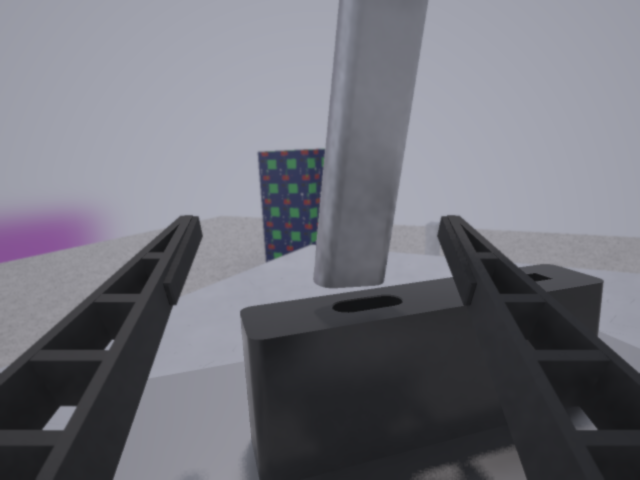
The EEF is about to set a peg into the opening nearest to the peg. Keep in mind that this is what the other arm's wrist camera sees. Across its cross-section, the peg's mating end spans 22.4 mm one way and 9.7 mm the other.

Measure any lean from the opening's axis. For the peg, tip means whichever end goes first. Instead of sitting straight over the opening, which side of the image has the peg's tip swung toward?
Left
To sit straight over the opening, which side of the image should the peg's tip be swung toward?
Right
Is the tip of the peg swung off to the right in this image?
No.
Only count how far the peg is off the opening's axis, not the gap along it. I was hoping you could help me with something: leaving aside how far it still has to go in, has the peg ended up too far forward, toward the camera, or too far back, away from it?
forward
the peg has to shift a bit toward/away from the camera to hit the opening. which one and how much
away, 2 mm
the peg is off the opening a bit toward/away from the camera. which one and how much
toward, 2 mm
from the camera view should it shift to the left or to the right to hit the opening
to the right
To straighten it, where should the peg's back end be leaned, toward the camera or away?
It should be leaned away from the camera.
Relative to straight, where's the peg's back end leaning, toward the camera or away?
It's leaning toward the camera.
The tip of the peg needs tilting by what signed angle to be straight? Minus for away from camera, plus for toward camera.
+7°
